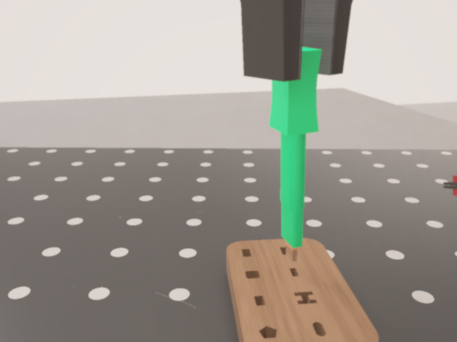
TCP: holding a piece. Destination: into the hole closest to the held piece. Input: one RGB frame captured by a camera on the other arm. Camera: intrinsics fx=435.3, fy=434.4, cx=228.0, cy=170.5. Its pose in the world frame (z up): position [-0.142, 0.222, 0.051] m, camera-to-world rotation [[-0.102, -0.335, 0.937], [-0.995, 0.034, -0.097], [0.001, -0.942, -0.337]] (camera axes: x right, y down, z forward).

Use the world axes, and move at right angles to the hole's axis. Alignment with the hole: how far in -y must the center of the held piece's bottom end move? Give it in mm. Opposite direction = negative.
1.7
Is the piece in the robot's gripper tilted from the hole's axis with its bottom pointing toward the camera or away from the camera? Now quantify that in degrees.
Away, 1.1°
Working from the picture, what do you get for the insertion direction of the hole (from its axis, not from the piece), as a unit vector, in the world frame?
[0.00, 0.00, -1.00]
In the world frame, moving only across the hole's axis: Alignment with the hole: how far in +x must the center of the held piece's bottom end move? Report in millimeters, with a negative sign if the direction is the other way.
0.1
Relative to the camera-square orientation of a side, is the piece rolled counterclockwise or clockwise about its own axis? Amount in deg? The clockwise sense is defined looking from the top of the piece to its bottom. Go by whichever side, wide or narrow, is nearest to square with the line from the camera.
Unclear from this view: somewhere between 13.0° counterclockwise and 43.0° counterclockwise. I'd look again from closer, or from another side.
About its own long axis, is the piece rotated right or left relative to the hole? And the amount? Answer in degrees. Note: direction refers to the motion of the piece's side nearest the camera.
Unclear from this view: somewhere between 0.0° and 30.0° right. I'd look again from closer, or from another side.
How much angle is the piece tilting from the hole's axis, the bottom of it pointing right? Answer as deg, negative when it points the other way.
2.1
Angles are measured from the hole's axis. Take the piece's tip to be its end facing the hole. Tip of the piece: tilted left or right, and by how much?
Right by 2.1°
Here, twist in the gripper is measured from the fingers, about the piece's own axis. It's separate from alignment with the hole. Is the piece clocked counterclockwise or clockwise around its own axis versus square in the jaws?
Clockwise
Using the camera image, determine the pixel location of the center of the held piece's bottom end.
(291, 257)
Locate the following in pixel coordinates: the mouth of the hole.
(294, 272)
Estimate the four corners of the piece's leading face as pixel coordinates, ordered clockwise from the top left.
(285, 254), (290, 253), (297, 260), (292, 262)
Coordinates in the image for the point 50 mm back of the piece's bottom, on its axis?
(292, 155)
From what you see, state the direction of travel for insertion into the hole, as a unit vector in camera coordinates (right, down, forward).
[0.00, 0.94, 0.34]
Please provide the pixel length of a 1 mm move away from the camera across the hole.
1.2
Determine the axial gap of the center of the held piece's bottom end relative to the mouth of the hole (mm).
7.8 mm
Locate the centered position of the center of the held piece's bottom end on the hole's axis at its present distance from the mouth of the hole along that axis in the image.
(294, 257)
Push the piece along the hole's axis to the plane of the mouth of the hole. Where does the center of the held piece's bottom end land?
(290, 272)
